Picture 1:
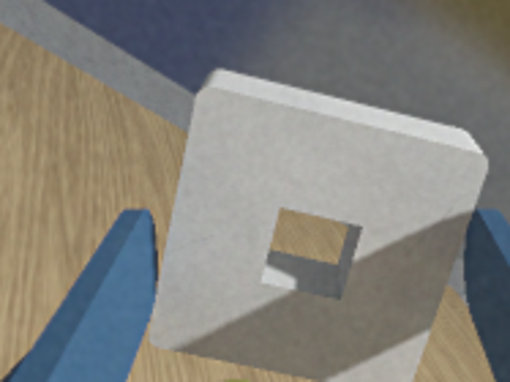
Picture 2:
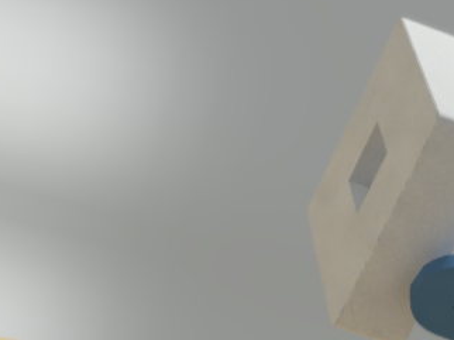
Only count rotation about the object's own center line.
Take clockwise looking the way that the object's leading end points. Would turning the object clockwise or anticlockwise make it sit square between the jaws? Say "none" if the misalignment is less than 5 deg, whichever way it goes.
Anticlockwise
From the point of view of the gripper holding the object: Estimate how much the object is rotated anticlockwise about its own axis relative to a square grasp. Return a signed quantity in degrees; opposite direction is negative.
-14
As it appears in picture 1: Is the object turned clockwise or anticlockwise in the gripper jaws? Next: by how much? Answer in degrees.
14 deg clockwise
